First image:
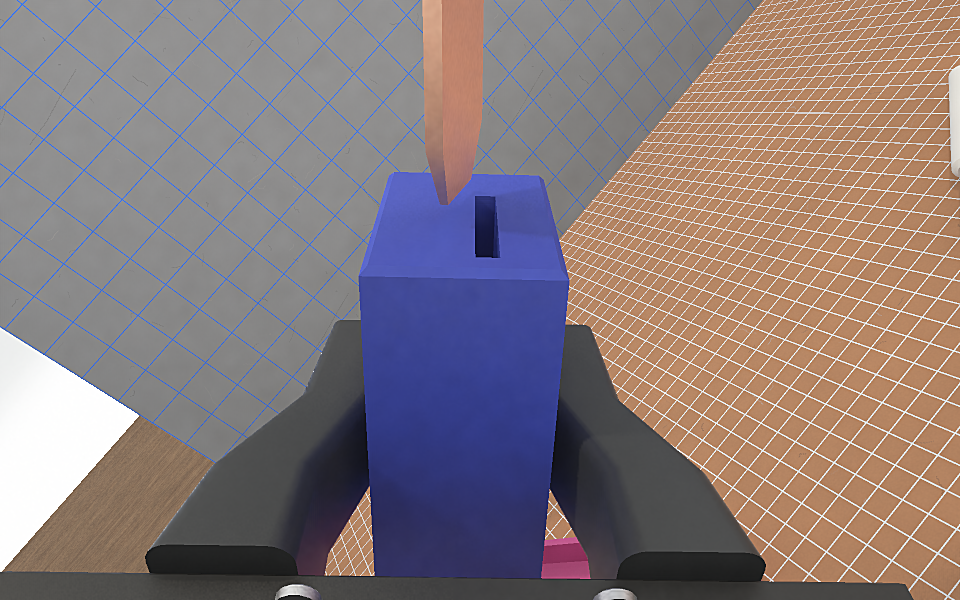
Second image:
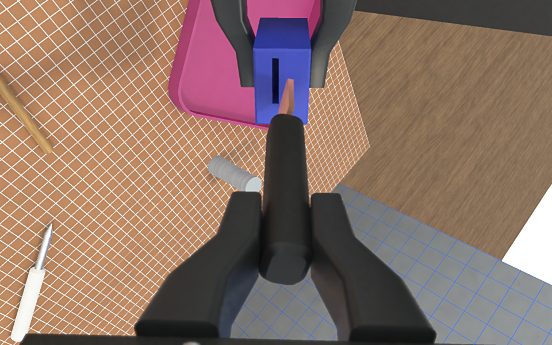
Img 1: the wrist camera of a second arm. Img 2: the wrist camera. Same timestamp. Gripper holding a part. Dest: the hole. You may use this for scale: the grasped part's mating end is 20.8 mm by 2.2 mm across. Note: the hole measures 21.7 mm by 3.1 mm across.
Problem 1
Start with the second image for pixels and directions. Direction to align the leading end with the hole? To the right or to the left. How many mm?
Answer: left, 4.4 mm
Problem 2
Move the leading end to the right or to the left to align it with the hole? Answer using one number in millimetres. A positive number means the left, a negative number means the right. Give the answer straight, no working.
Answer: 4.4
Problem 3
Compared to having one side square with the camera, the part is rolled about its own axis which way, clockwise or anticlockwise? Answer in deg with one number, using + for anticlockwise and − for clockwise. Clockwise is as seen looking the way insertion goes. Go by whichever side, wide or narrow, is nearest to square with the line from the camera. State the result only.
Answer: -15
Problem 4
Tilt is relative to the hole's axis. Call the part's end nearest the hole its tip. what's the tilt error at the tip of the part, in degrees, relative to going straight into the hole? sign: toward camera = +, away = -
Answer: +3°
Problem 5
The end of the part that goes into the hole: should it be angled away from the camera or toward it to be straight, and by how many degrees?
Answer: Away from the camera, 3°
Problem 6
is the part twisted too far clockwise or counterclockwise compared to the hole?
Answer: clockwise
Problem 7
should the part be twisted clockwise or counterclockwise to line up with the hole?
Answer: counterclockwise
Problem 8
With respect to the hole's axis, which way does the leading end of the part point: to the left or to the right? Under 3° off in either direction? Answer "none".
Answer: none
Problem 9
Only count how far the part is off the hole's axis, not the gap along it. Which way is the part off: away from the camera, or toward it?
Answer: away
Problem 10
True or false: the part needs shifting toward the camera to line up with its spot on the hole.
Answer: True
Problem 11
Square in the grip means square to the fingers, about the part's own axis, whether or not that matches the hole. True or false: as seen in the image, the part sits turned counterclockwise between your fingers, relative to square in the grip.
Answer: False
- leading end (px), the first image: (456, 191)
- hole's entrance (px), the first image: (486, 223)
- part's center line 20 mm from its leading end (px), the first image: (456, 38)
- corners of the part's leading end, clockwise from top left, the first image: (463, 178), (471, 178), (448, 205), (439, 204)
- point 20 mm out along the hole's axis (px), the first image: (491, 72)
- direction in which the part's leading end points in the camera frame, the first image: [-0.01, 0.90, 0.43]
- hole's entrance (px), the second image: (275, 81)
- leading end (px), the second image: (284, 92)
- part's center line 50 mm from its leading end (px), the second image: (284, 155)
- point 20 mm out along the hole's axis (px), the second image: (274, 100)
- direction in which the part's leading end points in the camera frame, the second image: [0.01, -0.60, 0.80]
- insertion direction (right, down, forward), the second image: [0.03, -0.56, 0.83]
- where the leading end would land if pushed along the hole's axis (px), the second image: (284, 89)
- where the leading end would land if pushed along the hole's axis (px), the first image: (456, 213)
